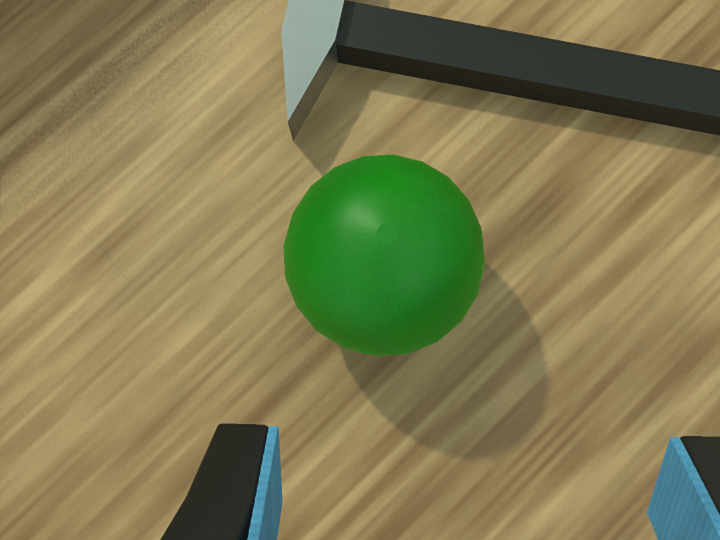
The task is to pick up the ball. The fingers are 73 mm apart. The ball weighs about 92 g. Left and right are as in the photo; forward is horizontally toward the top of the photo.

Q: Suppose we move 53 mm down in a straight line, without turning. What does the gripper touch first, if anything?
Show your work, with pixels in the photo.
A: Path of the gripper's tip: [468, 469] to [440, 449]
Height above the table: 124 mm to 71 mm
Nothing is in the way.
Answer: Nothing
